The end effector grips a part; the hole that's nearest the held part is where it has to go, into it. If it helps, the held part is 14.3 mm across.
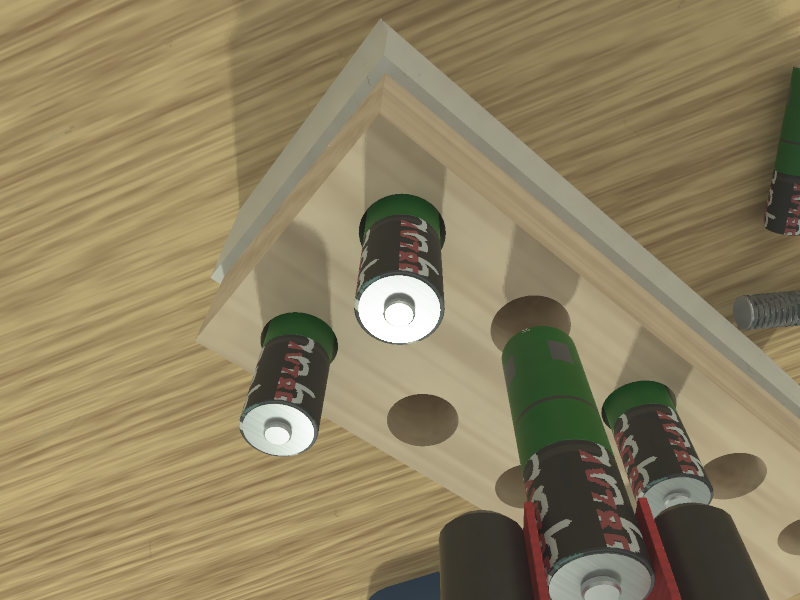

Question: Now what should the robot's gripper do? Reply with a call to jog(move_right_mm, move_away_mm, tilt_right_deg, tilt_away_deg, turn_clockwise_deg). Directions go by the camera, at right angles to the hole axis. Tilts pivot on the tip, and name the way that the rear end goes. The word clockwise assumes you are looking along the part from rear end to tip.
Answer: jog(-0.3, 1.1, -1, 2, 0)
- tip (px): (538, 355)
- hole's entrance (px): (530, 328)
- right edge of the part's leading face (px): (575, 347)
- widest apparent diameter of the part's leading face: 75 px
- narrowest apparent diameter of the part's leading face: 59 px
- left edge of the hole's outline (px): (491, 337)
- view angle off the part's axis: 37°
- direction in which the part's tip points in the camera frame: [0.02, -0.52, 0.85]
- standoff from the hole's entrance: 10.3 mm
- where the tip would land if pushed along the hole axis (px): (530, 324)
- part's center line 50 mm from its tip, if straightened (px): (597, 596)
